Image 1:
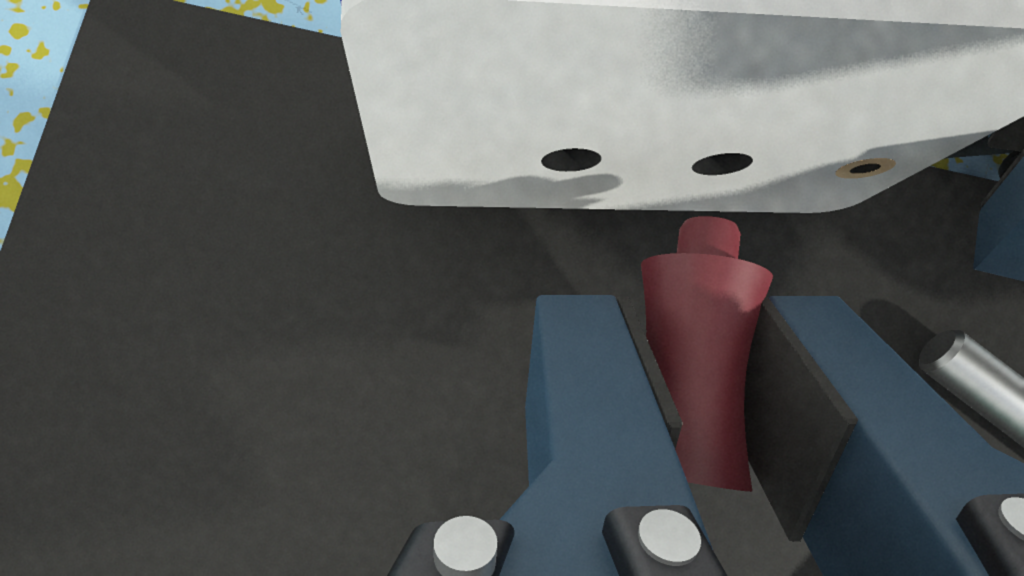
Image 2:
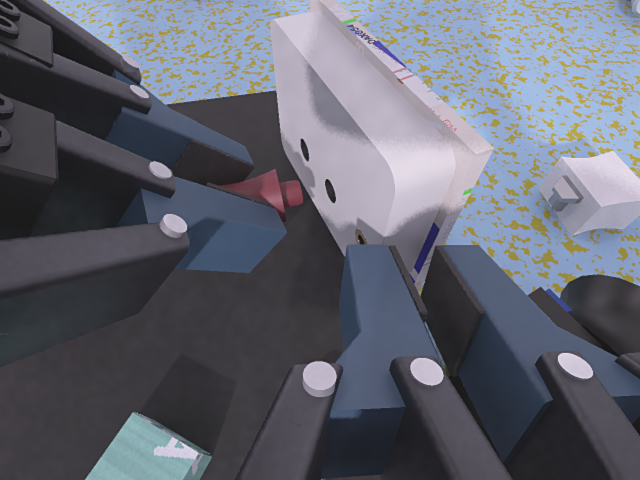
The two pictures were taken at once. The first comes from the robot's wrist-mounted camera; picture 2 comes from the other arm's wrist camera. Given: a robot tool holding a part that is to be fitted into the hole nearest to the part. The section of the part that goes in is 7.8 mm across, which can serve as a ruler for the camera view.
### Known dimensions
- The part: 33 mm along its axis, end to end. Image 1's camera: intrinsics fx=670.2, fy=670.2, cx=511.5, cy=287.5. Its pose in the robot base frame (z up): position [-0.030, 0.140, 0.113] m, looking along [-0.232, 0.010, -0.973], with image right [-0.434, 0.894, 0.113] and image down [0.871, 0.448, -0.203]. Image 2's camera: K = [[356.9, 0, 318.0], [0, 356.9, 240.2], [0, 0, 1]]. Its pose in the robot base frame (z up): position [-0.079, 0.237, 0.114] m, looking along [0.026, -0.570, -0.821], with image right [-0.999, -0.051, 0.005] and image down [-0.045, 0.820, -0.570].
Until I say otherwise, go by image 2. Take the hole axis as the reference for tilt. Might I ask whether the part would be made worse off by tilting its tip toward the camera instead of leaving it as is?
Yes
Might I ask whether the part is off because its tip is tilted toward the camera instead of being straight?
Yes
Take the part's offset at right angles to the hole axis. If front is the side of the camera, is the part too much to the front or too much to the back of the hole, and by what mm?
Too much to the back, 1 mm.
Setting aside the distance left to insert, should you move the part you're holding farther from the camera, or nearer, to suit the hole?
Nearer
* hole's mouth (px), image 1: (721, 164)
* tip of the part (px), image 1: (710, 225)
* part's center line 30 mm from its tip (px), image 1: (684, 453)
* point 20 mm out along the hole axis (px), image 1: (734, 307)
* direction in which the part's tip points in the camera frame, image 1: [0.17, -0.97, 0.19]
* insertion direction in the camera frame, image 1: [-0.02, -0.98, 0.20]
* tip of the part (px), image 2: (300, 191)
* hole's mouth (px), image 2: (330, 191)
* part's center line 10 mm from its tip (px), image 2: (269, 197)
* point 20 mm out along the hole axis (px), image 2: (270, 210)
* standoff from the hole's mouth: 9 mm
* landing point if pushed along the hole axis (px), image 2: (326, 183)
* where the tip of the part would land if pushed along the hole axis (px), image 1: (705, 161)
